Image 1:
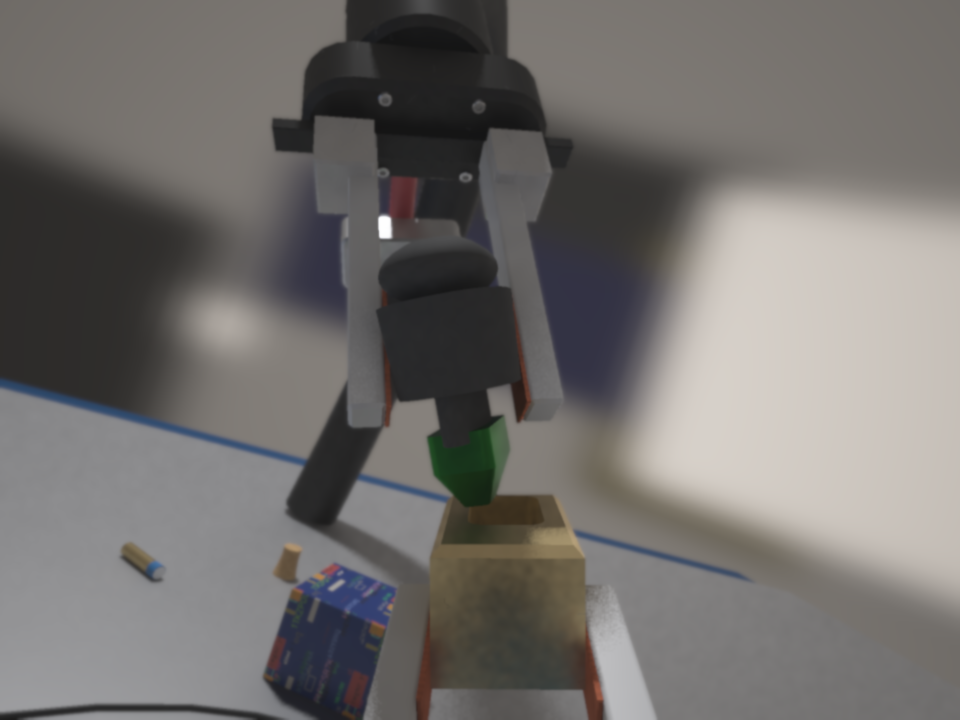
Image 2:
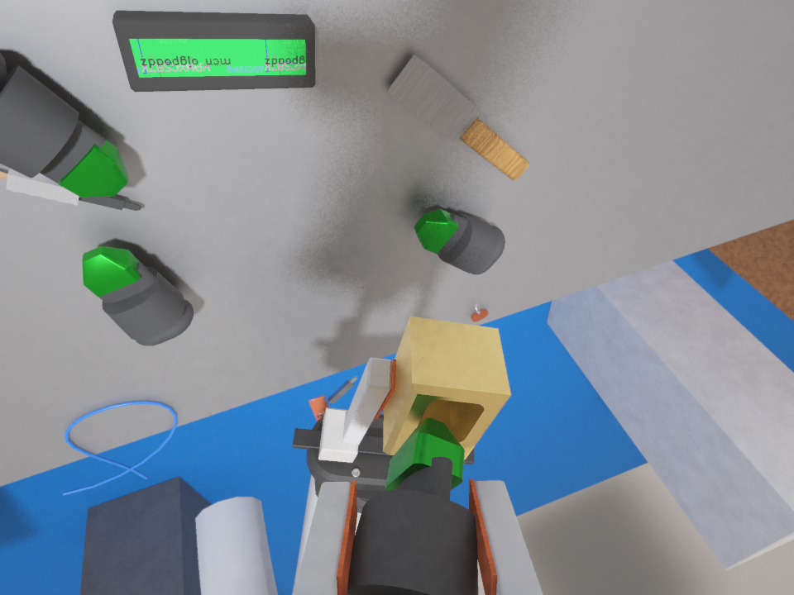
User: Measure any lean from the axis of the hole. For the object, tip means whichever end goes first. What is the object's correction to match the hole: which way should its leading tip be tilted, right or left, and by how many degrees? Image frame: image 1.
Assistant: Left, 10 degrees
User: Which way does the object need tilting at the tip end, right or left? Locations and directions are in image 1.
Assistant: Left
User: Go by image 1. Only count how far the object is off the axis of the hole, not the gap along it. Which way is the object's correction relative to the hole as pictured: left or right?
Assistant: Right
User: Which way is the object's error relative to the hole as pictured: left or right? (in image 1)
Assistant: Left
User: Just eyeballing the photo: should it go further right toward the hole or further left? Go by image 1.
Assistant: It should go further right.
